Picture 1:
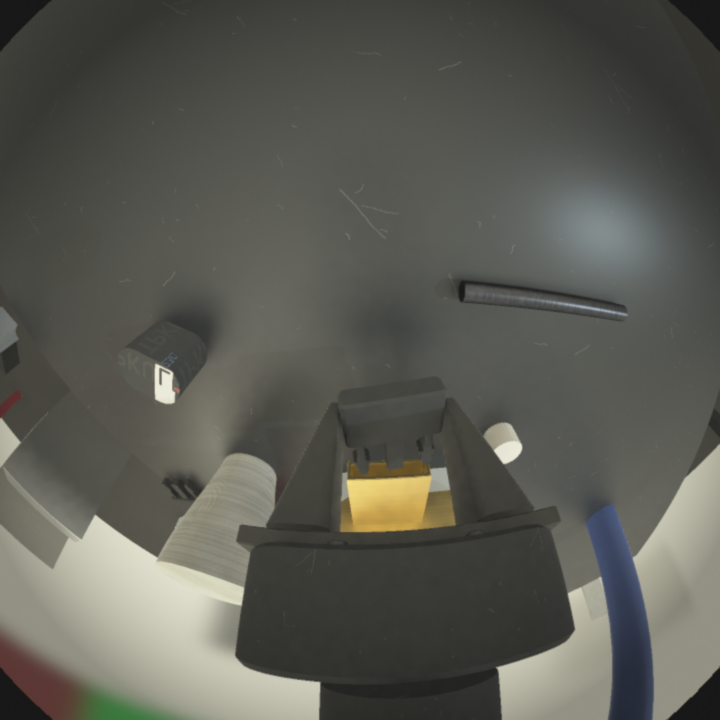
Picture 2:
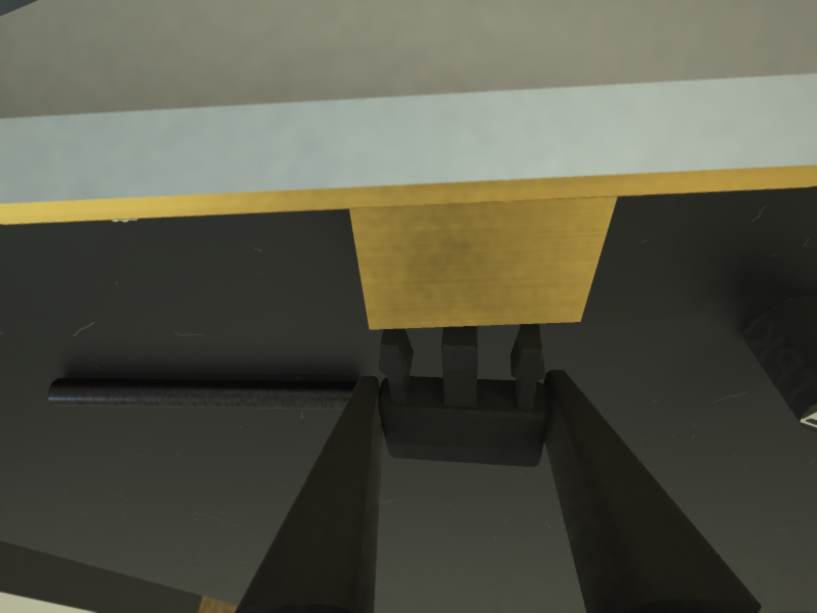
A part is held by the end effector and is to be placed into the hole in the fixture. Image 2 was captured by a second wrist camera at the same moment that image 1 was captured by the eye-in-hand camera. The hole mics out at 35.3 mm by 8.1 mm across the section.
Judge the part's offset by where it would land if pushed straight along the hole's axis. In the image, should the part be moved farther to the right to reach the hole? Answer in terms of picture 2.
Yes
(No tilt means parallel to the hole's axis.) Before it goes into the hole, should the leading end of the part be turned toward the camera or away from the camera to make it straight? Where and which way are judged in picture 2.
toward
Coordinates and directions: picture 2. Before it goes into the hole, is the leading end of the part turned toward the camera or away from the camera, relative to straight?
away
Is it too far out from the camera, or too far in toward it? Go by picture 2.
Too far in toward the camera, 2 mm.
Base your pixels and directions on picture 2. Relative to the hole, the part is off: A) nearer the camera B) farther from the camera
A
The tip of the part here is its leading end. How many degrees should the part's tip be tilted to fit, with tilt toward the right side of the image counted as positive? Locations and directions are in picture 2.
2°
